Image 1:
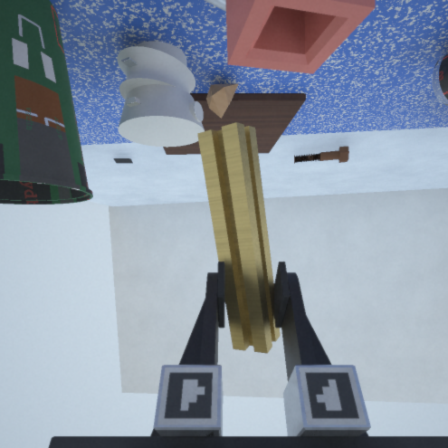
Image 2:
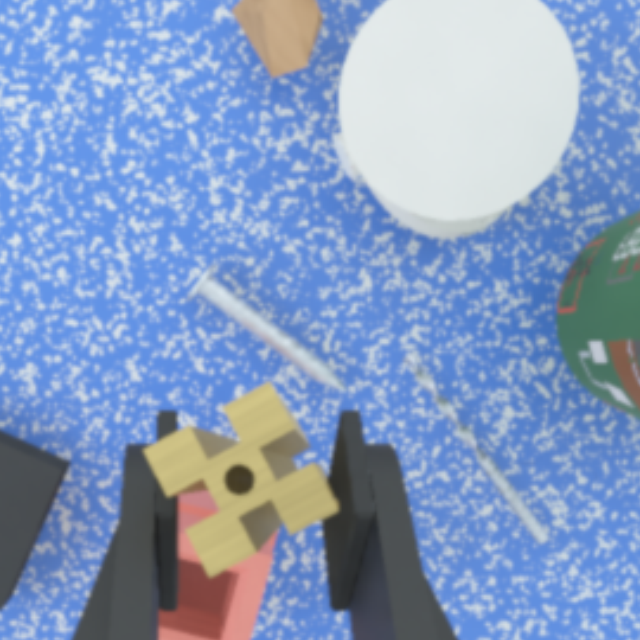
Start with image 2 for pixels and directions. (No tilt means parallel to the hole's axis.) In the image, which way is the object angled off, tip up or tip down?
Tip down
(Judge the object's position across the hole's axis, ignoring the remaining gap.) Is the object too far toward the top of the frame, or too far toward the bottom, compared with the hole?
Too far toward the top
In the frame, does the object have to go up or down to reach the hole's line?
It has to go down in the frame.
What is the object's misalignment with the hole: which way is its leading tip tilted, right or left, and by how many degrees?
Right, 7 degrees
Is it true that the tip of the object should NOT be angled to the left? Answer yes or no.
no
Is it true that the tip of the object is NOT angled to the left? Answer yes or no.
yes
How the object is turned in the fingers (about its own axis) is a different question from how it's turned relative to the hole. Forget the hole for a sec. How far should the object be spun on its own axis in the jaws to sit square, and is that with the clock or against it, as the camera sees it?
28 degrees with the clock
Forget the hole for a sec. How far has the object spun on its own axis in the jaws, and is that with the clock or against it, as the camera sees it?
28 degrees against the clock
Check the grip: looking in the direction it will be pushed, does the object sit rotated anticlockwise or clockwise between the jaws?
It sits rotated anticlockwise between the jaws.
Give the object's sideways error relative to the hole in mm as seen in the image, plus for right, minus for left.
+17.0 mm
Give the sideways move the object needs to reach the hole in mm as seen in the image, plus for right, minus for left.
-17.0 mm
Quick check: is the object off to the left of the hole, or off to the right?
It's off to the right.
